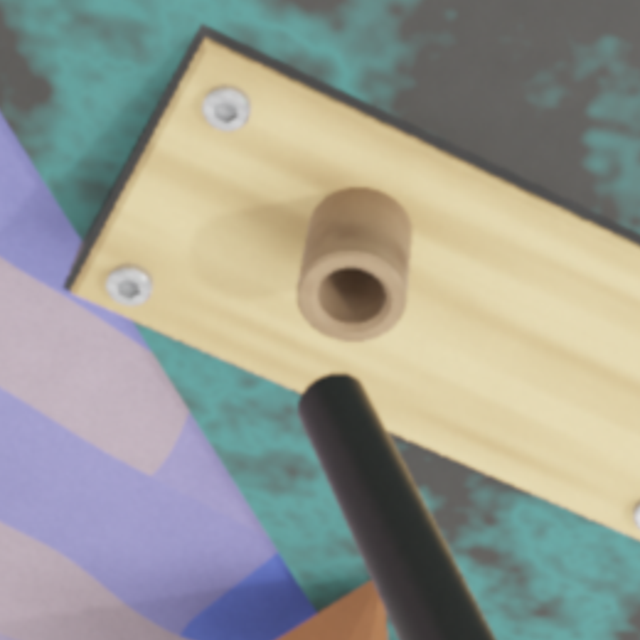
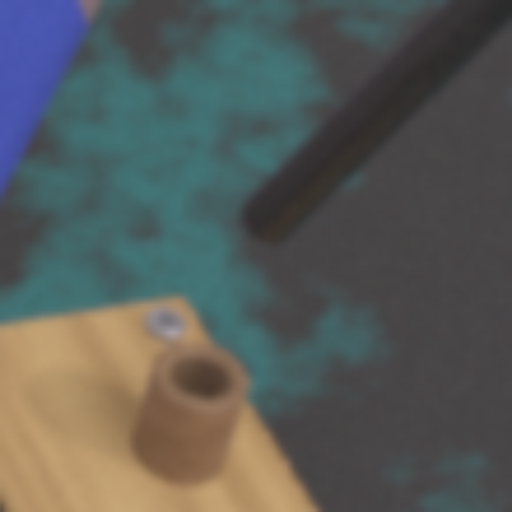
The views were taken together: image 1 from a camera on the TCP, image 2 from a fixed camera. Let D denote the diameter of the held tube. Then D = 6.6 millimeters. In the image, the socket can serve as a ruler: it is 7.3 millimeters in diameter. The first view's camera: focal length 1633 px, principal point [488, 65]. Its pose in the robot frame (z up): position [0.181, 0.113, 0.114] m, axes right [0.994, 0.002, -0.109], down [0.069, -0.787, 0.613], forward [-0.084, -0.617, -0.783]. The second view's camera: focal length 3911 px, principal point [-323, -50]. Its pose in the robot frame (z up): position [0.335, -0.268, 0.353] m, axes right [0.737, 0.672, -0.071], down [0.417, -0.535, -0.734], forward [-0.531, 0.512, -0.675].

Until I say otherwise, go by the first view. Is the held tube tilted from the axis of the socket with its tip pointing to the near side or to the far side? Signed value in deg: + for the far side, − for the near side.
6
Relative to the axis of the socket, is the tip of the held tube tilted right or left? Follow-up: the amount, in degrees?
20 deg left
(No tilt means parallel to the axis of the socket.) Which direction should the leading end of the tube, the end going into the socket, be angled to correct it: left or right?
right
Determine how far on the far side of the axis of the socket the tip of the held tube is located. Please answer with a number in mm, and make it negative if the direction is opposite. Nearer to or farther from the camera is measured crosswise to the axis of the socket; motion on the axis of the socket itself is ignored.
-4.3
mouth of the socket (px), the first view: [351, 299]
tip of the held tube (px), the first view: [332, 403]
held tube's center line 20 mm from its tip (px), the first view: [398, 539]
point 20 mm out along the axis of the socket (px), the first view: [334, 422]
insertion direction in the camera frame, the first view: [0.01, -0.46, 0.89]
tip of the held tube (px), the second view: [264, 221]
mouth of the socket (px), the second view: [201, 373]
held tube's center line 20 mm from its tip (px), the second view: [357, 129]
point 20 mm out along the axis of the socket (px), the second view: [238, 252]
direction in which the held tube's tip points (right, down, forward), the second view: [-0.42, 0.57, 0.71]
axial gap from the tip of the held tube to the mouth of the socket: 22.4 mm
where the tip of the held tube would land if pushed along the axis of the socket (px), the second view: [222, 358]
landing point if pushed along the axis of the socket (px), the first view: [351, 265]
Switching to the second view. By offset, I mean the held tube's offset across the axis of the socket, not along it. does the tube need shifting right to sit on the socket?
no
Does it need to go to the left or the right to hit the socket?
left
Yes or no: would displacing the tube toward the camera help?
Yes
